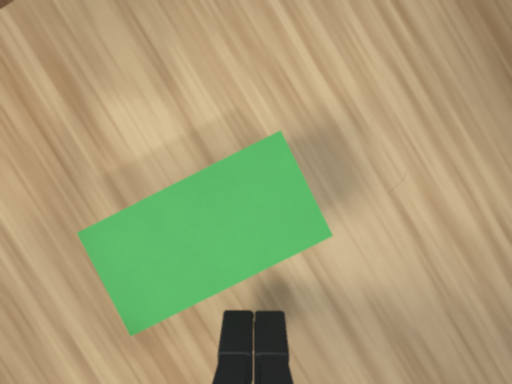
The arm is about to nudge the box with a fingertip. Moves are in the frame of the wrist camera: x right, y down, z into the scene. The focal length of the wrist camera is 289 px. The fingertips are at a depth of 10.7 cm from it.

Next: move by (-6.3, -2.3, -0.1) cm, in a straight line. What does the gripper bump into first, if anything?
The box

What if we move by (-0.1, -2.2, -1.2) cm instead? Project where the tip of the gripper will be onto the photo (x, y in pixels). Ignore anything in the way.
(249, 276)

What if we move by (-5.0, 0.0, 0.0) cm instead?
(119, 327)

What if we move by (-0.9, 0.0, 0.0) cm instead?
(230, 327)

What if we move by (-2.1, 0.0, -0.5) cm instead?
(193, 334)
